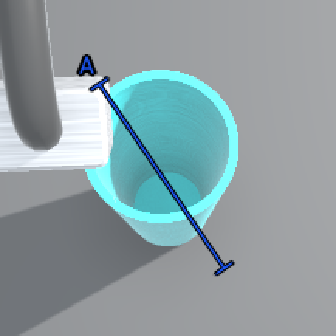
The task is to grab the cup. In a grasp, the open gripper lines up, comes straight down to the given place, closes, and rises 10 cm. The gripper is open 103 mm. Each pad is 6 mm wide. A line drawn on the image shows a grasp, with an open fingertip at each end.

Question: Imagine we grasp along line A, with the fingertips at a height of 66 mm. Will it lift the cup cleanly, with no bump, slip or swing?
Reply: Yes
